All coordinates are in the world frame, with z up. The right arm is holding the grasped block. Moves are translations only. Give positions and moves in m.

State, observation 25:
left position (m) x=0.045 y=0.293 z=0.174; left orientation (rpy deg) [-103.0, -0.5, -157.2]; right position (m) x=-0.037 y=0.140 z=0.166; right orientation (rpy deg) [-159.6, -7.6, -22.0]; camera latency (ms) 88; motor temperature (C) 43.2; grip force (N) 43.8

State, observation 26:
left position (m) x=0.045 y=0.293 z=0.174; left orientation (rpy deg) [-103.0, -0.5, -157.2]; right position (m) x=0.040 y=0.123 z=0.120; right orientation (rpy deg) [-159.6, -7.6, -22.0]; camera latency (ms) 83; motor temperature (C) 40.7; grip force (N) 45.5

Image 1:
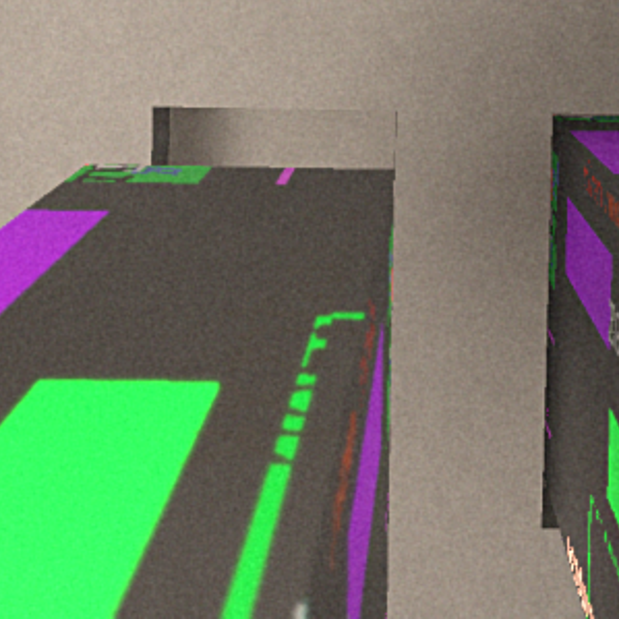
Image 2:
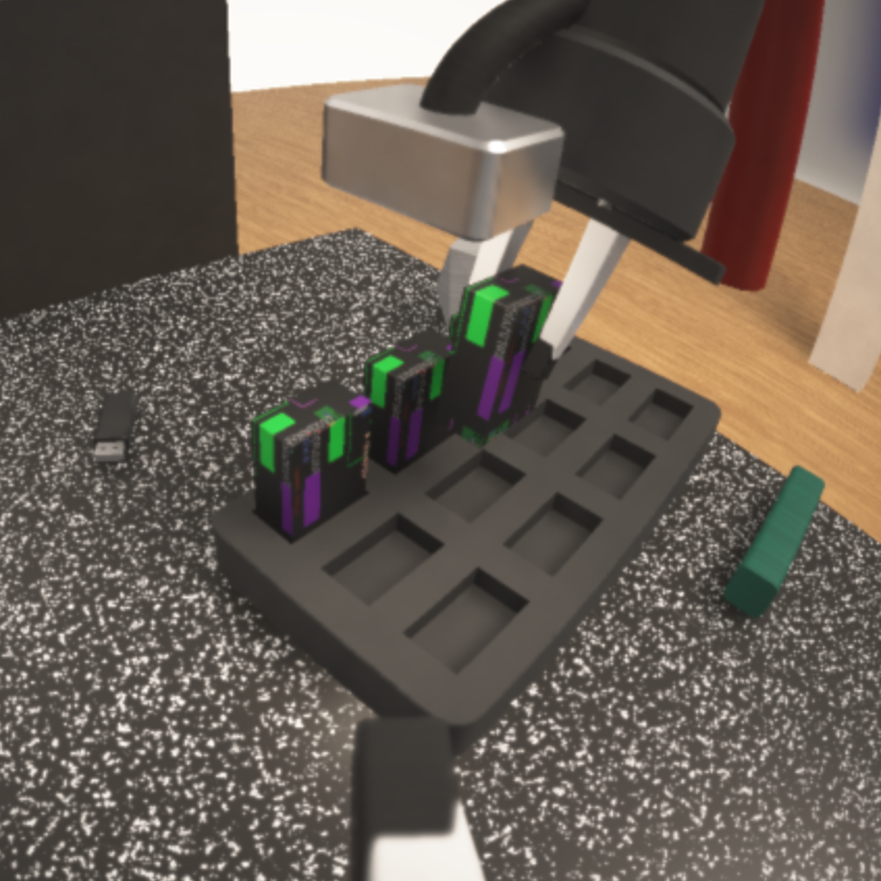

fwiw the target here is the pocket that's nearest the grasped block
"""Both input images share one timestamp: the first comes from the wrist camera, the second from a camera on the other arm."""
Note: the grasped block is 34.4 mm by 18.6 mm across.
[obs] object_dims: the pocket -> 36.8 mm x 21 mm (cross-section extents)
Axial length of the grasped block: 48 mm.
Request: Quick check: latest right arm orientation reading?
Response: [-159.6, -7.6, -22.0]
